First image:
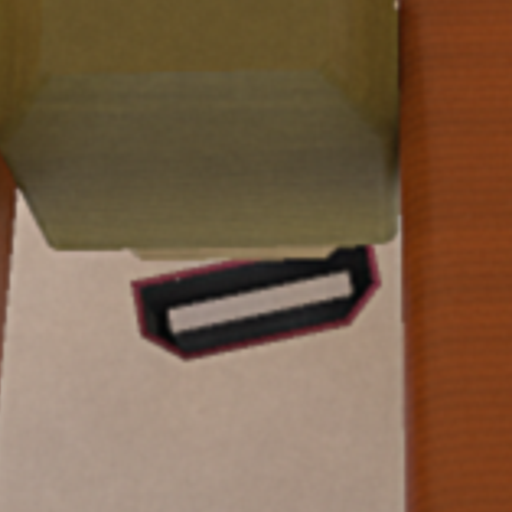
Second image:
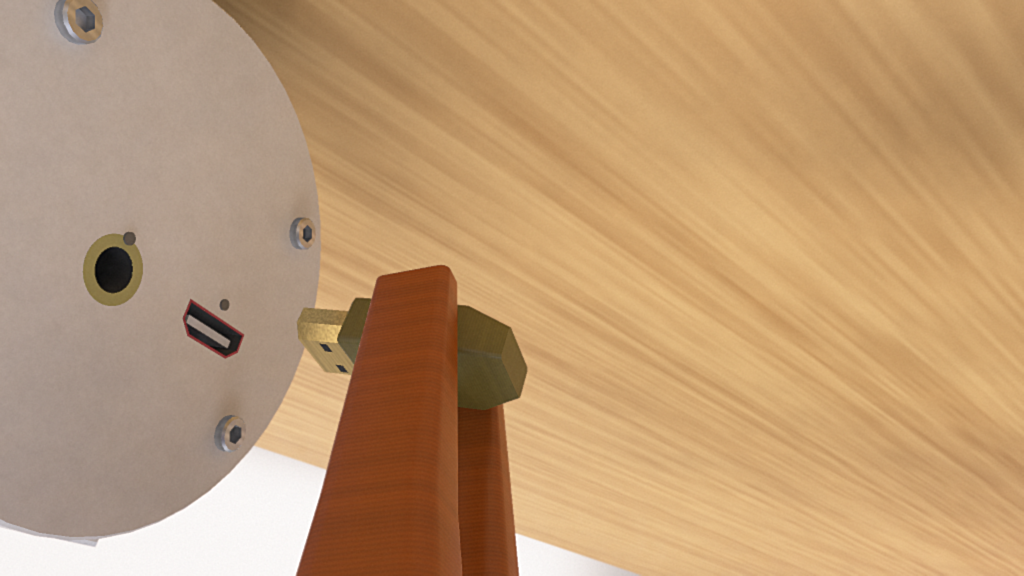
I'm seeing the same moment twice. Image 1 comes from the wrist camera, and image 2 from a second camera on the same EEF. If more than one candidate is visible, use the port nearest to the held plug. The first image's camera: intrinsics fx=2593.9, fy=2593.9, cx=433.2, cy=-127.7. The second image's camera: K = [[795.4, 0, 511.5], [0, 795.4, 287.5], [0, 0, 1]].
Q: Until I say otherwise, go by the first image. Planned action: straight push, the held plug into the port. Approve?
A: No. Roll the held plug 11 degrees counterclockwise, as seen from its rear end. Then guide it straight in.
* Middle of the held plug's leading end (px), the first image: [233, 219]
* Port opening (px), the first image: [259, 299]
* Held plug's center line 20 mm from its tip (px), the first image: [207, 108]
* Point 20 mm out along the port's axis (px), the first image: [233, 222]
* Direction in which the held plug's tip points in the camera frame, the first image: [-0.01, 0.38, 0.92]
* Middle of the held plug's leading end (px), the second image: [315, 344]
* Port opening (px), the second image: [212, 332]
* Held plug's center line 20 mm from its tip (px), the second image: [429, 355]
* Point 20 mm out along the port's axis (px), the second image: [312, 343]
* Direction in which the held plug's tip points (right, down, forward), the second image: [-0.94, -0.06, 0.33]
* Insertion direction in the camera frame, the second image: [-0.93, -0.07, 0.36]
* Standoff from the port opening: 20.6 mm
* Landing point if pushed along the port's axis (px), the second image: [212, 332]
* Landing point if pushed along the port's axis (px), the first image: [260, 299]
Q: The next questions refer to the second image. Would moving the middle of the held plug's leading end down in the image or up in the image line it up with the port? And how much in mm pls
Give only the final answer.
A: 0.0 mm
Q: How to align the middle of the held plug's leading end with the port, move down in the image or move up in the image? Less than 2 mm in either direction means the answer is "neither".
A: neither
